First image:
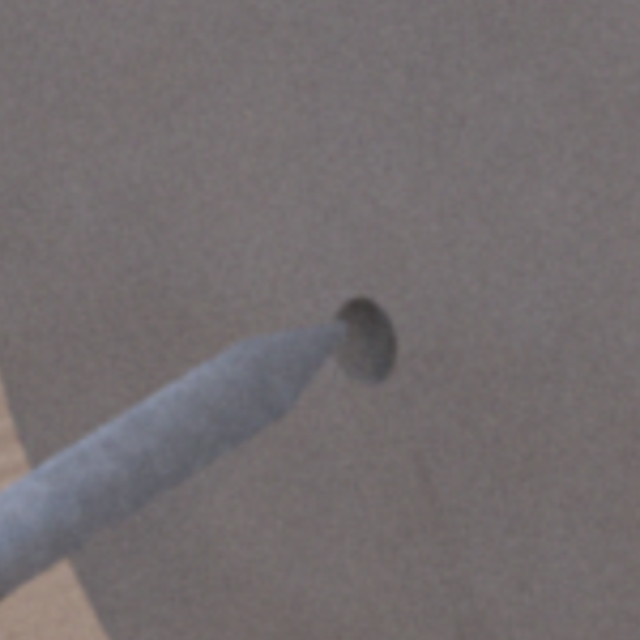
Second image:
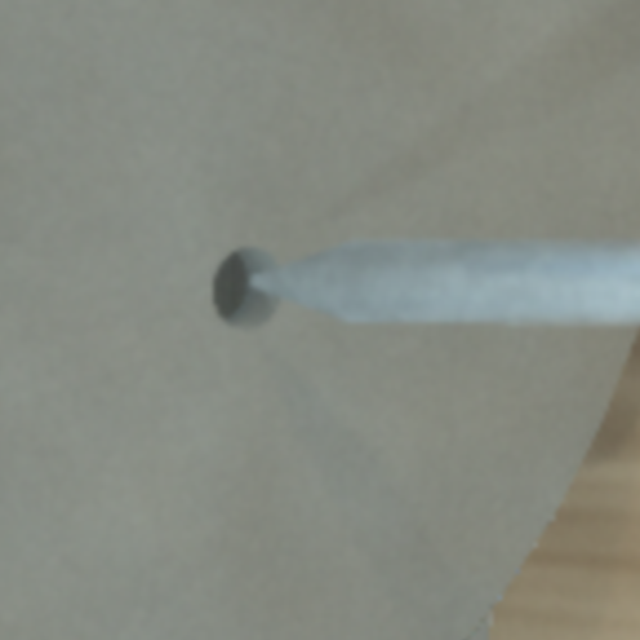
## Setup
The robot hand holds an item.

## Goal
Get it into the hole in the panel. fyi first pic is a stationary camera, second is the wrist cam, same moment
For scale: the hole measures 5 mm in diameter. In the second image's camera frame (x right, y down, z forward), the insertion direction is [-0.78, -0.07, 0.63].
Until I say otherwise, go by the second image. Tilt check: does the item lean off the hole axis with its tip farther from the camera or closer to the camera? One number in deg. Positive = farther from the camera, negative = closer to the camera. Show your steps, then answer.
If it were straight, the item would be seen about 37° from end-on
It's seen about 52° from end-on
Its back end leans 52 - 37 = 15° farther from the camera, so its tip points closer to the camera
Final answer: -15

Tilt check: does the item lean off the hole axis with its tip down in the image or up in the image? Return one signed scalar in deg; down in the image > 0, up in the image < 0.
6

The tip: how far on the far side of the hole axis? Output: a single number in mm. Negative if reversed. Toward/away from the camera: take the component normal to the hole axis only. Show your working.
The second image: tip at x=254, y=281, hole at x=248, y=288
The first image: tip at x=343, y=326, hole at x=364, y=341
Let g be the gap along the axis, d the offset away from the second image's camera, and s the offset downward in the second image
s ≈ -0.4 mm
In the second image it looks 0.3 mm out along the axis: 0.6 g + 0.8 d = 0.3
In the first image it looks -1.1 mm across the axis (down is positive): 0.9 d - 0.43 s = -1.1
Solving: g = 2.4 mm, d = -1.4 mm
Final answer: -1.4
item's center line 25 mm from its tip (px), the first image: x=32, y=525
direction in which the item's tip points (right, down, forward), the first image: [0.61, -0.33, 0.72]
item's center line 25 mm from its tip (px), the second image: x=629, y=281
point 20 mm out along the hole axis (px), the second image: x=474, y=318
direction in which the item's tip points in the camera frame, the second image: [-0.92, 0.01, 0.40]
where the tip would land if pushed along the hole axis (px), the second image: x=229, y=278
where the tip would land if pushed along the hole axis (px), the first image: x=373, y=320
